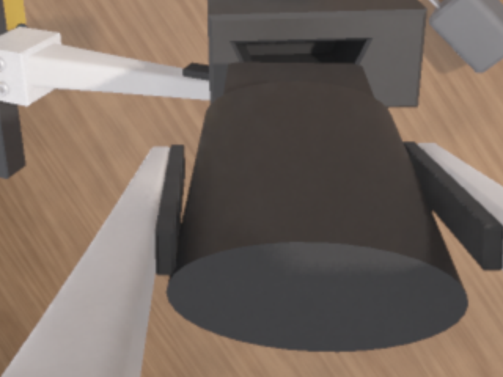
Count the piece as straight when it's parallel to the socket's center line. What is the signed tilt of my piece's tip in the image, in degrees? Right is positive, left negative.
4°

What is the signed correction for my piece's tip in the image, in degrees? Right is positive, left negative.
-4°

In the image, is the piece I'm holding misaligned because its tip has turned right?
Yes

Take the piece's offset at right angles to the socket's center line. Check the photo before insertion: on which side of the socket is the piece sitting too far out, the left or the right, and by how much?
The left, 2.5 mm

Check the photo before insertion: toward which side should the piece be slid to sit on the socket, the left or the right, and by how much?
The right, 2.5 mm

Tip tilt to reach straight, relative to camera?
5° toward the camera.

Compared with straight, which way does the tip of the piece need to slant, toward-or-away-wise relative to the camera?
Toward the camera

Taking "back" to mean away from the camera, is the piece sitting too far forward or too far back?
too far forward

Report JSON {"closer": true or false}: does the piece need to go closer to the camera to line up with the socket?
{"closer": false}

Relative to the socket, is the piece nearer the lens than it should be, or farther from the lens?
Nearer
